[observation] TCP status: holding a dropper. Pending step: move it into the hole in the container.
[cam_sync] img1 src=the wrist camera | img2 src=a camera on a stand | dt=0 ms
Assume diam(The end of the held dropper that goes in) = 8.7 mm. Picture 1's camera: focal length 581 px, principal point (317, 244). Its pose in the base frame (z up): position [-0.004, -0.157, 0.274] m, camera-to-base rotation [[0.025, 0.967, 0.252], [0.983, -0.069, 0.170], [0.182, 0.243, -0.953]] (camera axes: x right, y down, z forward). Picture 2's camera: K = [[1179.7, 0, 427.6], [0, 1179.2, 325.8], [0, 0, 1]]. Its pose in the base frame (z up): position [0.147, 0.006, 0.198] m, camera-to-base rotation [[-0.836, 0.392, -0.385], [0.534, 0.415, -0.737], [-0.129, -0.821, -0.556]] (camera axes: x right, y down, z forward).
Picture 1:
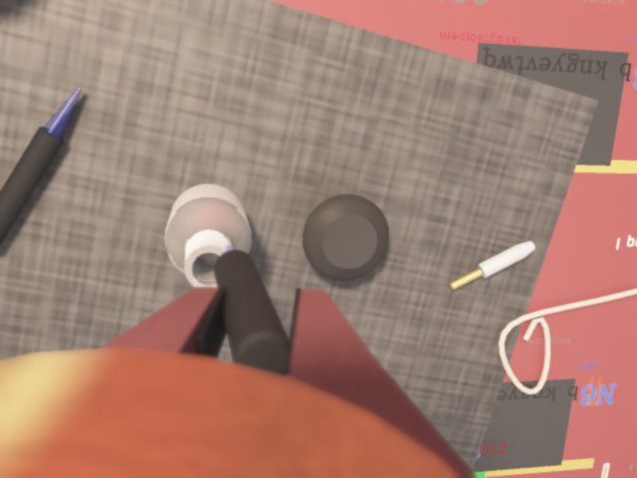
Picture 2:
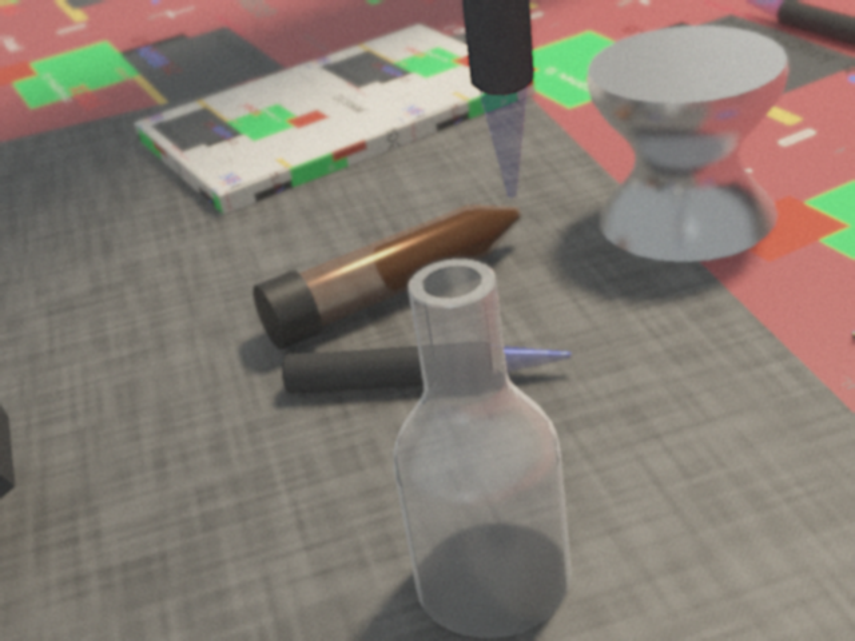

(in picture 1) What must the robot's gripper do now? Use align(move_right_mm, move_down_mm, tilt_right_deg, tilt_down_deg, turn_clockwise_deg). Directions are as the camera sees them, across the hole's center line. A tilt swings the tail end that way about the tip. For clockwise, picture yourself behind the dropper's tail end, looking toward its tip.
align(-6.1, 11.6, -3, -1, 0)

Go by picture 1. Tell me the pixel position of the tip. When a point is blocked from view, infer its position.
(227, 247)

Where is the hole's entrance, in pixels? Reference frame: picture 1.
(209, 269)

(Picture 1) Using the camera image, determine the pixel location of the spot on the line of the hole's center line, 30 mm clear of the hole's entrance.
(209, 298)

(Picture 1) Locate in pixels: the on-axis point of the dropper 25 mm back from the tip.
(235, 271)

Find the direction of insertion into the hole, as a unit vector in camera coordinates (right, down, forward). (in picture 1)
[-0.18, -0.24, 0.95]

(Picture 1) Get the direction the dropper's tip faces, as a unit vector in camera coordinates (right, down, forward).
[-0.23, -0.25, 0.94]

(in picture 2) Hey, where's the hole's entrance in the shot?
(451, 281)

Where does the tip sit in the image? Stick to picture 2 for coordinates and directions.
(512, 195)

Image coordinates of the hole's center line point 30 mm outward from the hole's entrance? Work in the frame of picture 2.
(431, 137)

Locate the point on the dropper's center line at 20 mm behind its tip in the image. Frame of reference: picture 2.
(503, 95)

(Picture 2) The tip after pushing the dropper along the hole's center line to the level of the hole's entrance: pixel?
(519, 271)

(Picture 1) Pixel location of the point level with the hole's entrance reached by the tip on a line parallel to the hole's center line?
(225, 235)

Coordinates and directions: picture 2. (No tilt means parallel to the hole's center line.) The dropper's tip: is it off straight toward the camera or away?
Away, by 3°.

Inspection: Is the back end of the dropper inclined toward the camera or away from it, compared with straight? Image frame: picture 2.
The back end is inclined 3° toward the camera.
